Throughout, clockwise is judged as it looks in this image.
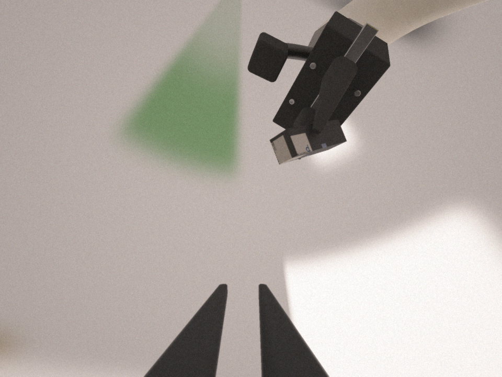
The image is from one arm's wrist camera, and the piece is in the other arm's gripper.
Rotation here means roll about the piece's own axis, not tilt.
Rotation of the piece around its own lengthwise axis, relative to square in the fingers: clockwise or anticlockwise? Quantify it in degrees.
clockwise, 22.2 degrees
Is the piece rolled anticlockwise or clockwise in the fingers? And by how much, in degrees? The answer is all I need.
clockwise, 22.2 degrees
